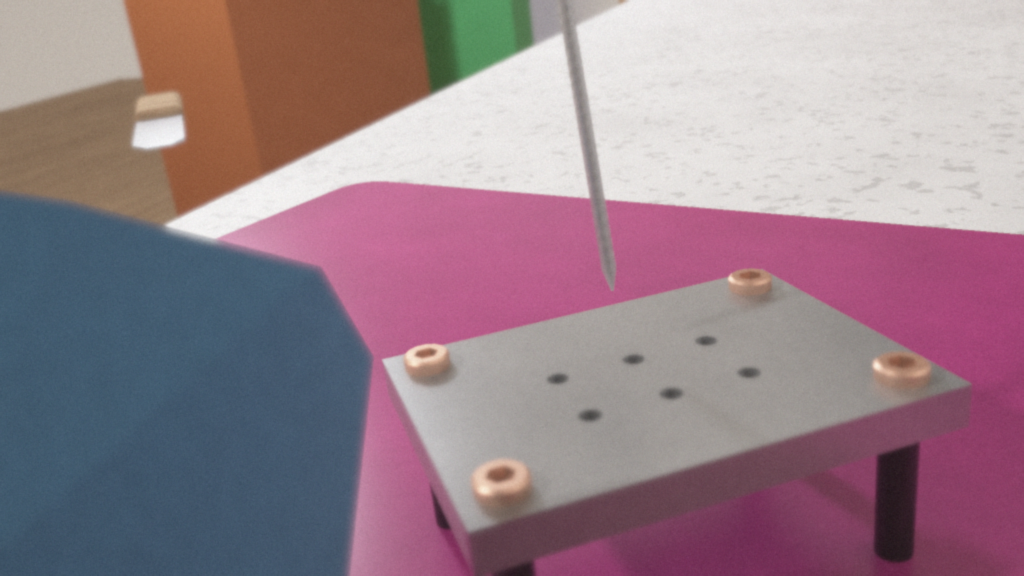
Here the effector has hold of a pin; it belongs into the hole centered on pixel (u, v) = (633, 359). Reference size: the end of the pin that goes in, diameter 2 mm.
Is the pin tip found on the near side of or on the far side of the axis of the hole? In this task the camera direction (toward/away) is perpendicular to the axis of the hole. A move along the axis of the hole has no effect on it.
far side
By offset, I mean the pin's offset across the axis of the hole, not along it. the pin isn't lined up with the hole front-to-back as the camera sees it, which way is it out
back, away from the camera
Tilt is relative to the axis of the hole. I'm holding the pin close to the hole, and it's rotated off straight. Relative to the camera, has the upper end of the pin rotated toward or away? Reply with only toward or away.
away
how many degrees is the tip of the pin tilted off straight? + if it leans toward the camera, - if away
+15°
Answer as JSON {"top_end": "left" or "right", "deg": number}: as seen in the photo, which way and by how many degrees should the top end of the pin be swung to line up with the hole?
{"top_end": "right", "deg": 5}
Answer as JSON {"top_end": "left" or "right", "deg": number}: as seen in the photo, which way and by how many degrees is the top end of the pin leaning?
{"top_end": "left", "deg": 5}
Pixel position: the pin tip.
(612, 290)
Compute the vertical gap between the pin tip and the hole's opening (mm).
8.0 mm
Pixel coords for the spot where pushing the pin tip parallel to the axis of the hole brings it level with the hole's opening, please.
(616, 343)
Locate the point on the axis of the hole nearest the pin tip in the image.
(629, 305)
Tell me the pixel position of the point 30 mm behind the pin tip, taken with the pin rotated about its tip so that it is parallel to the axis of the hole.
(595, 71)
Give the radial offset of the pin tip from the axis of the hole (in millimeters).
5.9 mm
